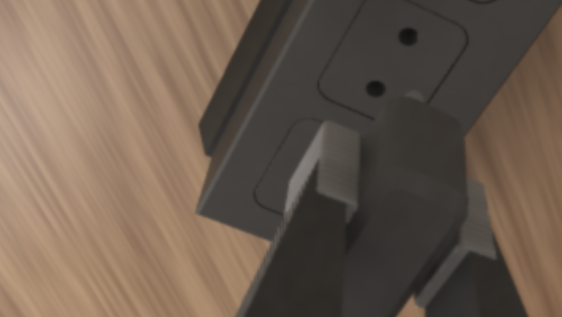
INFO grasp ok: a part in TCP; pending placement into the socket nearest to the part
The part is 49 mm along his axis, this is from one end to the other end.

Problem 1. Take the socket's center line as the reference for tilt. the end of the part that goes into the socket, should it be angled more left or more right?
left
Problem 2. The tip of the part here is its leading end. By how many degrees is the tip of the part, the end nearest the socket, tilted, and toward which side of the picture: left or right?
3° to the right
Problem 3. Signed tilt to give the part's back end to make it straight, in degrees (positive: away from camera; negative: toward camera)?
+5°
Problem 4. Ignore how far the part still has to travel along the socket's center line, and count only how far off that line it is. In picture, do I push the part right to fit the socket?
No
